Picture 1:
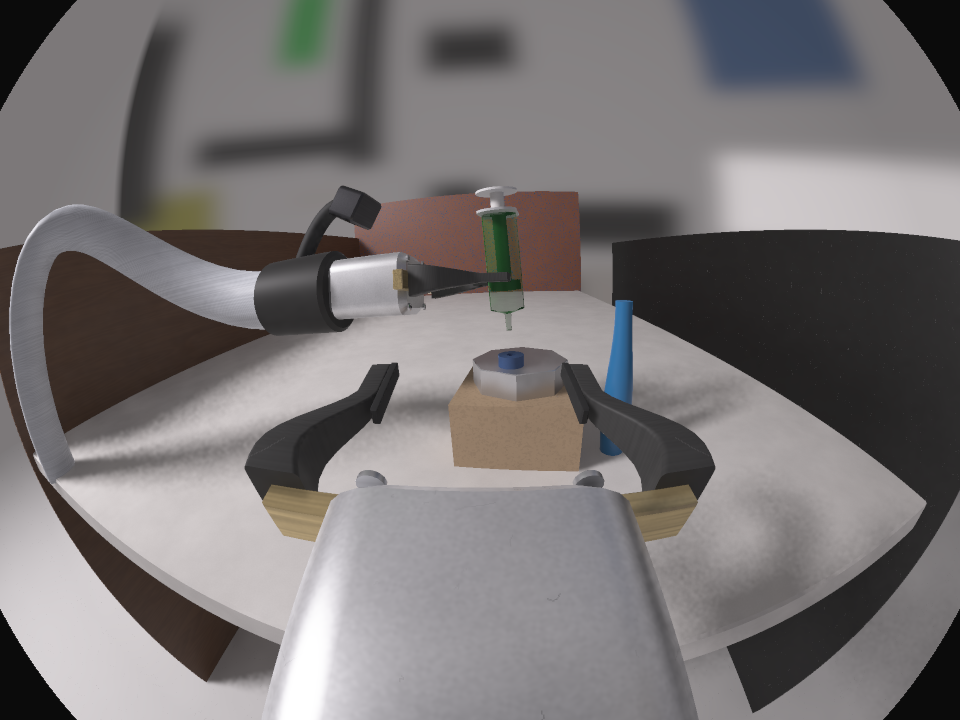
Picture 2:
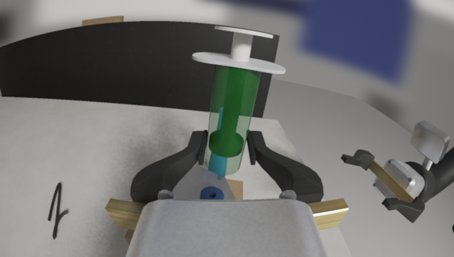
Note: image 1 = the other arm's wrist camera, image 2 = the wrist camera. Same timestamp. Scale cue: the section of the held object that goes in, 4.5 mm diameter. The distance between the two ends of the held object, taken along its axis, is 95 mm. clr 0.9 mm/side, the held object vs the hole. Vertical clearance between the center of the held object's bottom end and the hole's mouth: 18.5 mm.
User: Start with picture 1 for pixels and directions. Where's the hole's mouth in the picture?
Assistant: (511, 354)

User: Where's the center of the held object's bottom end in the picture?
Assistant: (509, 330)

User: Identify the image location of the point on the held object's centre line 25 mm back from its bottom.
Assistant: (506, 293)

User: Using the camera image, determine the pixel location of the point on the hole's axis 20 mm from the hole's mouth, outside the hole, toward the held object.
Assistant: (510, 326)

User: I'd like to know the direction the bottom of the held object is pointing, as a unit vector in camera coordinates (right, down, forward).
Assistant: [0.10, 0.96, 0.28]

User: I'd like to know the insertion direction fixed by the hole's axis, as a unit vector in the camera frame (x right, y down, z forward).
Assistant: [0.05, 0.96, 0.29]

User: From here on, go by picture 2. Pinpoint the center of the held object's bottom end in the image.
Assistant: (220, 178)

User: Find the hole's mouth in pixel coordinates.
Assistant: (212, 194)

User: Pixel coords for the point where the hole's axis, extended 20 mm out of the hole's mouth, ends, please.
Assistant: (214, 175)

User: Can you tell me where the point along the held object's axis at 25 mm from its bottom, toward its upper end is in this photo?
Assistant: (224, 150)

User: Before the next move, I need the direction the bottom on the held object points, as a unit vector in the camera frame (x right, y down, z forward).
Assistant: [-0.13, 0.85, 0.50]

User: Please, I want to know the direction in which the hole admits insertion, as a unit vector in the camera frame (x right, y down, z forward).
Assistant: [-0.14, 0.88, 0.46]

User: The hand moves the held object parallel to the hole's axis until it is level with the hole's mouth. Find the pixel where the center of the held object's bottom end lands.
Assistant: (217, 195)

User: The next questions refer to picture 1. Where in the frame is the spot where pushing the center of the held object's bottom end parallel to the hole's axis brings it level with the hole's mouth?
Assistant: (509, 356)

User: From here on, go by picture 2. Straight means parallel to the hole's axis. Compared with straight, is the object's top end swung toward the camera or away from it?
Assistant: The top end is swung toward the camera.

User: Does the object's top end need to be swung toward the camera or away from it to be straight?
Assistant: The top end needs to be swung away from the camera.

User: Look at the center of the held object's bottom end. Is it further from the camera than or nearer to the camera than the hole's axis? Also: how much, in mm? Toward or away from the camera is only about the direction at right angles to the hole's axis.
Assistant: 0.4 mm nearer
